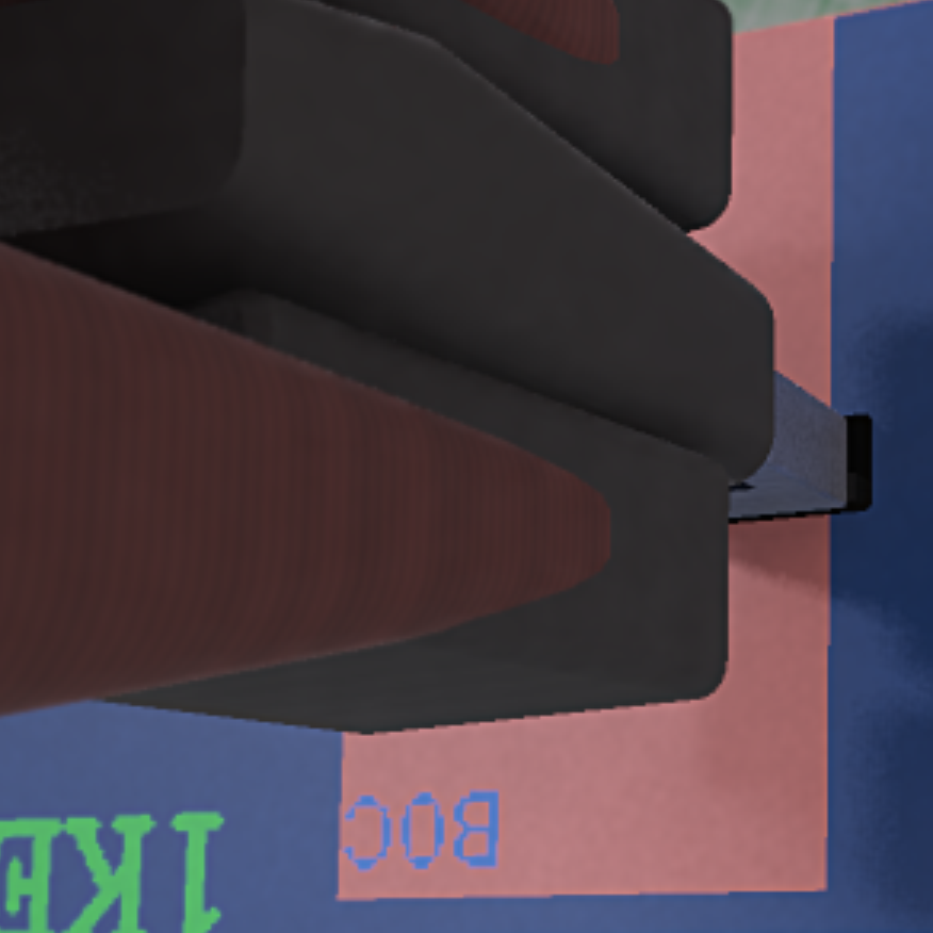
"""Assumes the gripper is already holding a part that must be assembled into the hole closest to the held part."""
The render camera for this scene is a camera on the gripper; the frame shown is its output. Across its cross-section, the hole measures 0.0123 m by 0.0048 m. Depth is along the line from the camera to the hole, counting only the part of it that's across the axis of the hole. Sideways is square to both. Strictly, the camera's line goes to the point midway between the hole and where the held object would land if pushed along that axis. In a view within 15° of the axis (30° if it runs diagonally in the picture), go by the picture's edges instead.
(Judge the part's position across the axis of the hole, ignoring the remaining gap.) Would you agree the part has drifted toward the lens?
No
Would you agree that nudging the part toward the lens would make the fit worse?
No
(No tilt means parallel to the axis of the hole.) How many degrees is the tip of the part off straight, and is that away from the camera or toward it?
3.1°, away from the camera
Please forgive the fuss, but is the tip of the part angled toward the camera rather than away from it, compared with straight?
No
